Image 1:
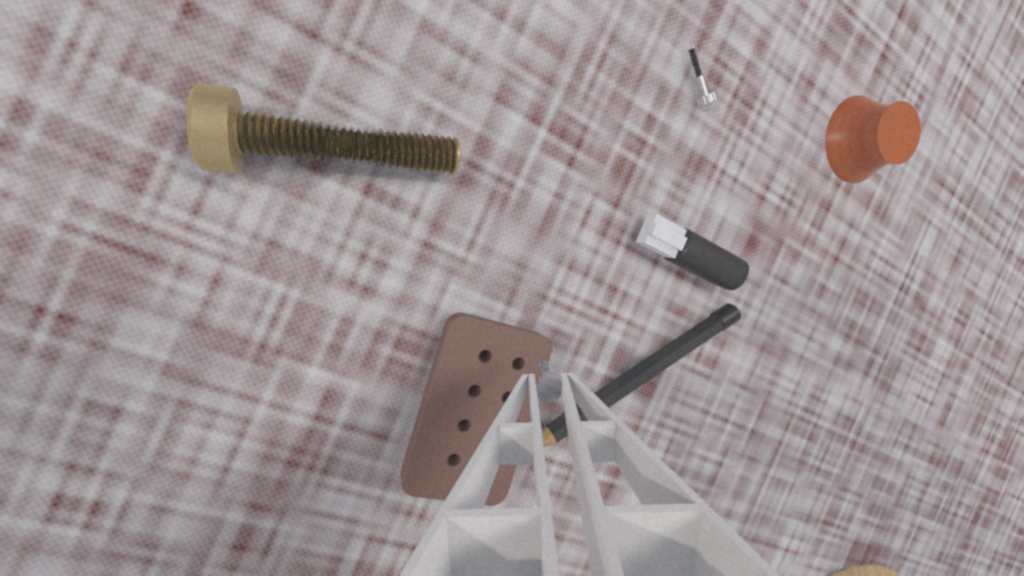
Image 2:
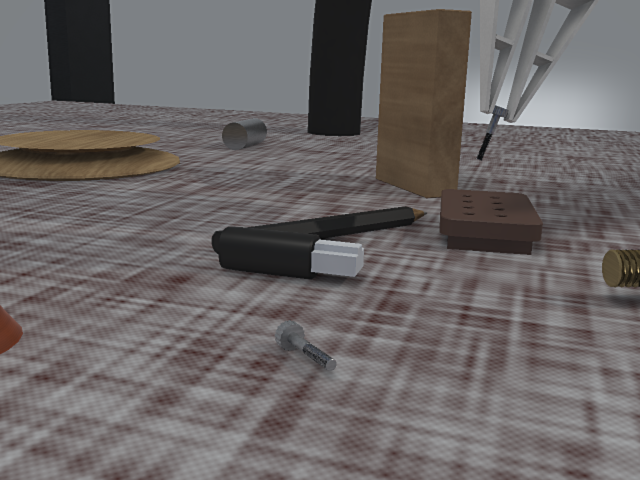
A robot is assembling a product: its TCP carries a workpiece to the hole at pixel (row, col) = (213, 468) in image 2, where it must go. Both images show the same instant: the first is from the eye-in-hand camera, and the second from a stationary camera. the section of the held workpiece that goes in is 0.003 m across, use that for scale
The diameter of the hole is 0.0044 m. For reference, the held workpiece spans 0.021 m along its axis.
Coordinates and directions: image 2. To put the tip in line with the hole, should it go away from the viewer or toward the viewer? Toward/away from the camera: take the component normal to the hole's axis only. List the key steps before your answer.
Image 2: tip at (478, 159), hole at (468, 213)
Image 1: tip at (543, 365), hole at (518, 364)
Let g be the gap along the axis, d the offset away from image 2's camera, and s the offset to the right in image 2
s ≈ 2.1 mm
In image 2 it looks 20.7 mm out along the axis: 0.98 g + 0.21 d = 20.7
In image 1 it looks -4.6 mm across the axis (down is positive): 0.93 d + 0.36 s = -4.6
Solving: g = 22.4 mm, d = -5.8 mm
Final answer: away
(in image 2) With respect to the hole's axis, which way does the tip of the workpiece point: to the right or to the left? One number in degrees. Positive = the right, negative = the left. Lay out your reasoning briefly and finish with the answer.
Tip at (478, 159)
20 mm back along its center line: (498, 109)
If it were straight, that would be at (483, 107)
The difference has a component of 15.6 px to the right
At about 2.72 px/mm, that's 15.6 / 2.72 = 5.7 mm
Its tail end leans asin(5.7 / 20) = 17° that way, so its tip points to the left
Final answer: -17
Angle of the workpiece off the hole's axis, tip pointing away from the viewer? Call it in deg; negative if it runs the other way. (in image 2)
-8
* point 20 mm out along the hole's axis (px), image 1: (539, 381)
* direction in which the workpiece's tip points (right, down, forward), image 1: [0.00, -0.16, 0.99]
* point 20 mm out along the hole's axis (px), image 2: (473, 163)
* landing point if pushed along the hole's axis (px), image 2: (473, 216)
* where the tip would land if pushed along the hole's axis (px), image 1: (518, 347)
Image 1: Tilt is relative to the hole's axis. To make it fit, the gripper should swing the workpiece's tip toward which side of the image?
Left
